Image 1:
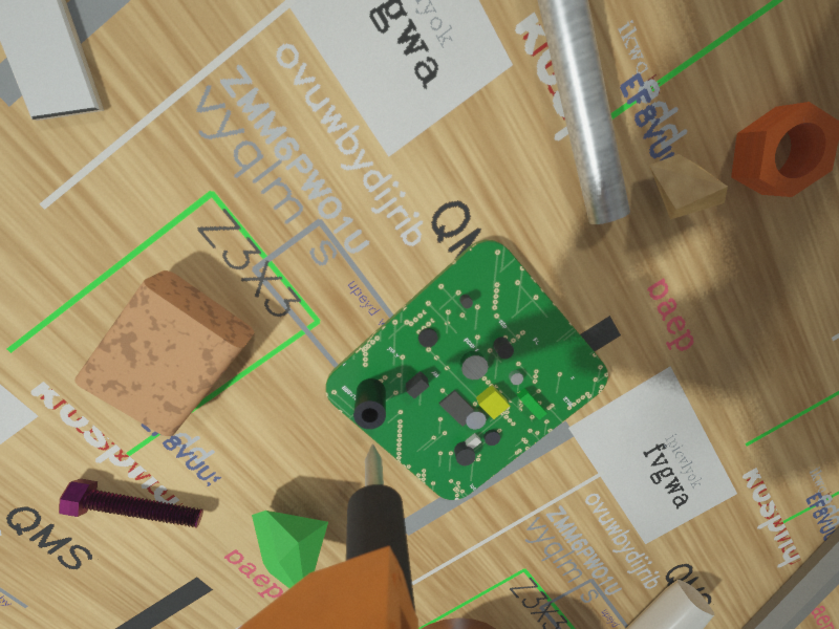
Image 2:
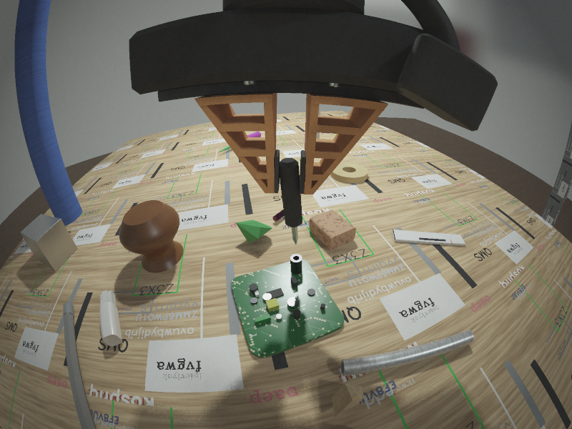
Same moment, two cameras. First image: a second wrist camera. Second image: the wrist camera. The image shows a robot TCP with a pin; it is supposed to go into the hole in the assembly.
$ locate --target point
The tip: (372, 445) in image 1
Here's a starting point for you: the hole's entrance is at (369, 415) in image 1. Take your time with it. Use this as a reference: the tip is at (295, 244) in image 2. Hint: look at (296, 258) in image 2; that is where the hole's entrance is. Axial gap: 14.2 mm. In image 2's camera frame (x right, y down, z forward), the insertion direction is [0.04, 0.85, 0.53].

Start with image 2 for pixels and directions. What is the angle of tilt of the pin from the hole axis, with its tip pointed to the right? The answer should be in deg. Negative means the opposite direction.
3
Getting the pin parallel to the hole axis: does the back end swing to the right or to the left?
Right
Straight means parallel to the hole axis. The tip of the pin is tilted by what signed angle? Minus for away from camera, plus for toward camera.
-2°
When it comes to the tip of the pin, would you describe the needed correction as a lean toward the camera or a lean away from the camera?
Toward
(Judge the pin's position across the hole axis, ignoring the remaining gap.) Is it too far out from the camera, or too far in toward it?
Too far in toward the camera, 1.1 mm.
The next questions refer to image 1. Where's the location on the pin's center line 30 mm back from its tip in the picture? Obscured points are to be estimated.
(377, 548)
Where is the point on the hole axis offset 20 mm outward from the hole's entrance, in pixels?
(367, 461)
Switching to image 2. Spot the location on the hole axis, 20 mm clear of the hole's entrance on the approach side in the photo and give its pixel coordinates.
(295, 236)
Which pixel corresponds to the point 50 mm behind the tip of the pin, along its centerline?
(289, 177)
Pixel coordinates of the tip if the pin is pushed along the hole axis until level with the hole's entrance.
(296, 259)
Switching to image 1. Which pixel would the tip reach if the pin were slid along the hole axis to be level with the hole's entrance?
(373, 414)
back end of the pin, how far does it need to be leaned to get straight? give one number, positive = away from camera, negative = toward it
-2°
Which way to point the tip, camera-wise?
Away from the camera.
